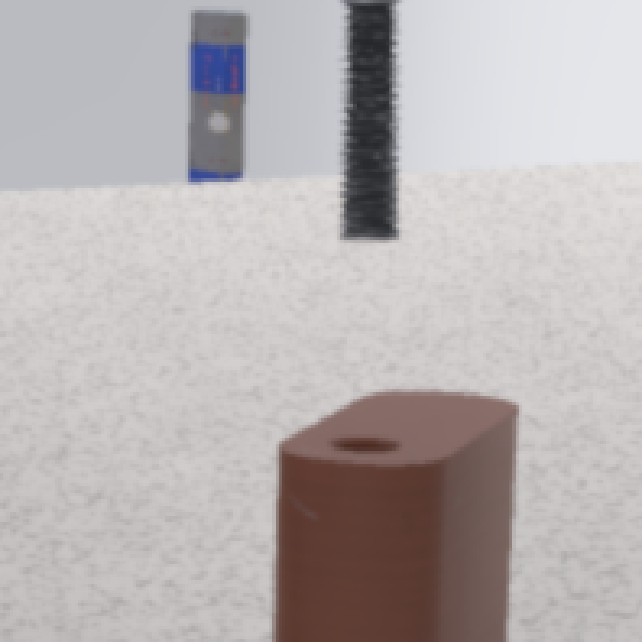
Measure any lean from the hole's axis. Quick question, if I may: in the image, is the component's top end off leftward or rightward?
It is off 1.6° leftward.
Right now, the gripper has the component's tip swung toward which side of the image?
Right
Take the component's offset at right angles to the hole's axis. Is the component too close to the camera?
Yes.
